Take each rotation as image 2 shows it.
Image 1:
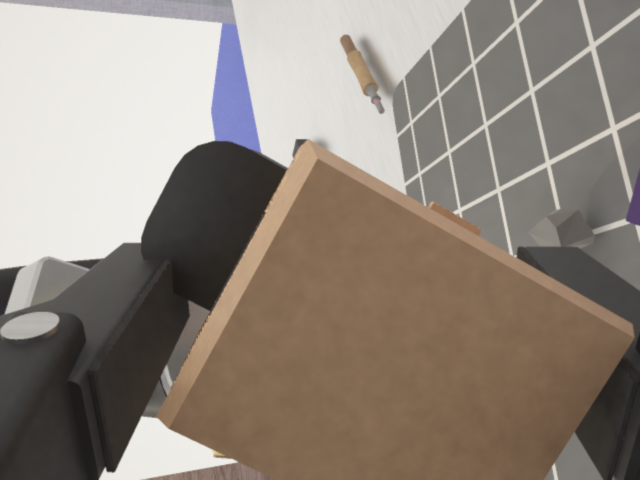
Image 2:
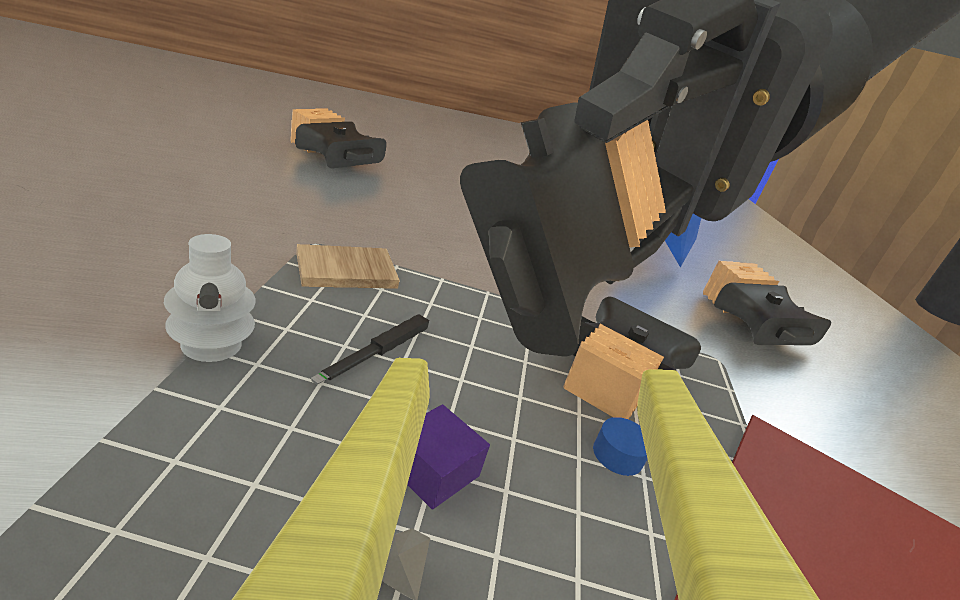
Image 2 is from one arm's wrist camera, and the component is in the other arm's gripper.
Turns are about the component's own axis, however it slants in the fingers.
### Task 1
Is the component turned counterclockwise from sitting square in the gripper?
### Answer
yes
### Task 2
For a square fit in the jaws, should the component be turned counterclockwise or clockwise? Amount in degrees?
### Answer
clockwise, 29 degrees
